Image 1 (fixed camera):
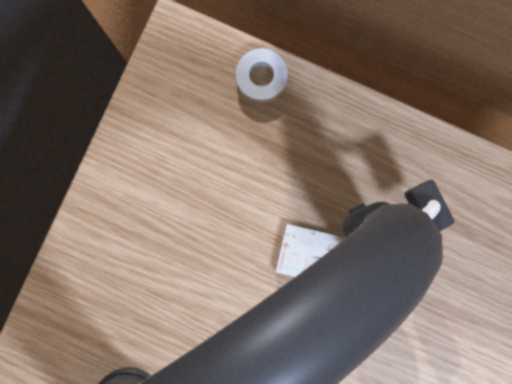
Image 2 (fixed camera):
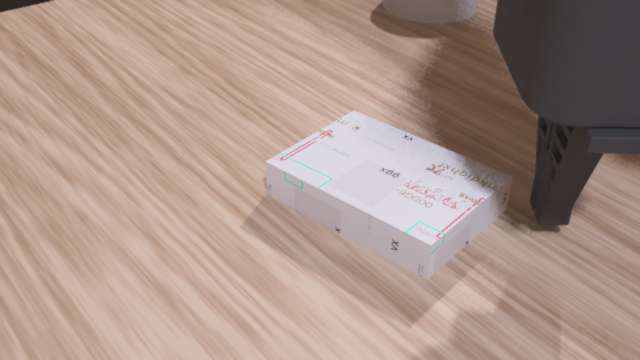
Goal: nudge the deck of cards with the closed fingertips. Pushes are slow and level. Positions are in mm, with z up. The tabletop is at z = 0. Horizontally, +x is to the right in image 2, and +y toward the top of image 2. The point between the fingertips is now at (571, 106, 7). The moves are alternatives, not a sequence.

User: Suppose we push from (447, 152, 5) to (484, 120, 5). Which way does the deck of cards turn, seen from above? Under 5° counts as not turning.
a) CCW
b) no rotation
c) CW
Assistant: a

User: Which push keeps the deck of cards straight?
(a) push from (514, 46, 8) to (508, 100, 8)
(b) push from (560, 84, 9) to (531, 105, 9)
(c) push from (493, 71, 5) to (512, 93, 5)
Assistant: (b)

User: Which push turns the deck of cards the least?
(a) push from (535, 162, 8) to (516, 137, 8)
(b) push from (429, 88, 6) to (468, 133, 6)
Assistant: (a)

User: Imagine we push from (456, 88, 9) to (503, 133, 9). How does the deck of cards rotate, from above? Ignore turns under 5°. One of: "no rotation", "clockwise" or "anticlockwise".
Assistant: clockwise

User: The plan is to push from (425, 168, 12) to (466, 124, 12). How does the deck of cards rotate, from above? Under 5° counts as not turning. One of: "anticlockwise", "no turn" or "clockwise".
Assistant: anticlockwise

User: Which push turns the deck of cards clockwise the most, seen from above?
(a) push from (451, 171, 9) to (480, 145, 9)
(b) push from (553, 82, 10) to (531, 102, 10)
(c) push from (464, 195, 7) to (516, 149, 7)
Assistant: (c)

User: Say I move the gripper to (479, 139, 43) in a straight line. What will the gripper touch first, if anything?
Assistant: The deck of cards

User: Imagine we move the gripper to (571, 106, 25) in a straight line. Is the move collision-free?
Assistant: Yes

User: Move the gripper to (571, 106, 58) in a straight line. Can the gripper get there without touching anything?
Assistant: Yes

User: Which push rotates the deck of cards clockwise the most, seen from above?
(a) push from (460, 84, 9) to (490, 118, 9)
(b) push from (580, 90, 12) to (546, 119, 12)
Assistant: (a)

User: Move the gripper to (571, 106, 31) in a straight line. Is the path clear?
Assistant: Yes
